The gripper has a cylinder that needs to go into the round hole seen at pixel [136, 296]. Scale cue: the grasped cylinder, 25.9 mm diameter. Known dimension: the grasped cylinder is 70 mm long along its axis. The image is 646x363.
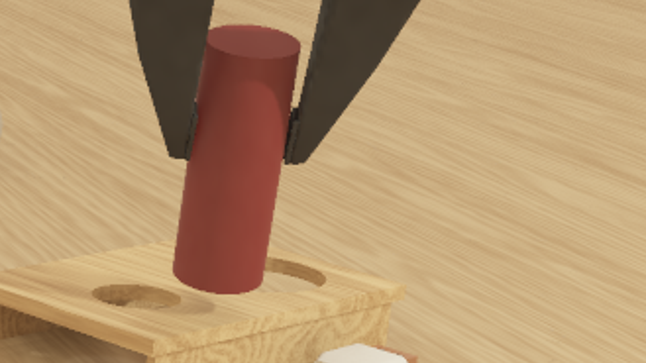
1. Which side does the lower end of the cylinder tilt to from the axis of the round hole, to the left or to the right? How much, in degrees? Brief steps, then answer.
Lower end at (217, 274)
50 mm back along its center line: (242, 111)
If it were straight, that would be at (235, 100)
The difference has a component of 6.7 px to the right
At about 3.66 px/mm, that's 6.7 / 3.66 = 1.8 mm
Its back end leans asin(1.8 / 50) = 2° that way, so its lower end points to the left
So: Left, 2°
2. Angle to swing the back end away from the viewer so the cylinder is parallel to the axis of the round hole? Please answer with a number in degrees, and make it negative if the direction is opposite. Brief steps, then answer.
If it were straight, the cylinder would be seen about 76° from end-on
It's seen about 64° from end-on
Its back end leans 76 - 64 = 12° toward the viewer, so its lower end points away from the viewer
So: 12
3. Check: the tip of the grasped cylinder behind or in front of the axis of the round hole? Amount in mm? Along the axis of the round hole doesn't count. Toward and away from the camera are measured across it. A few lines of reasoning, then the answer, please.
Lower end at (217, 274), round hole at (136, 296)
Gap along the axis ≈ 10.7 mm
Pushed straight in, it lands at (213, 309)
Its miss has a component of 6.8 px toward the viewer
Scale that way ≈ 0.91 px/mm
Offset = 6.8 / 0.91 = 7.5 mm
So: In front, 7.5 mm
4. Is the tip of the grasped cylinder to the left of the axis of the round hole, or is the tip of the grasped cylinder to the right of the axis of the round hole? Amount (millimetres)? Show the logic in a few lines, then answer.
Lower end at (217, 274), round hole at (136, 296)
Gap along the axis ≈ 10.7 mm
Pushed straight in, it lands at (213, 309)
Its miss has a component of 78.1 px to the right
Scale that way ≈ 3.48 px/mm
Offset = 78.1 / 3.48 = 22.4 mm
So: Right, 22.4 mm
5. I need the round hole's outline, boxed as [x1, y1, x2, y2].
[91, 284, 181, 308]
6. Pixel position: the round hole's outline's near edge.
(134, 308)
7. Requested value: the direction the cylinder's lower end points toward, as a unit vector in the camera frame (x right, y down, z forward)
[-0.05, 0.86, 0.51]
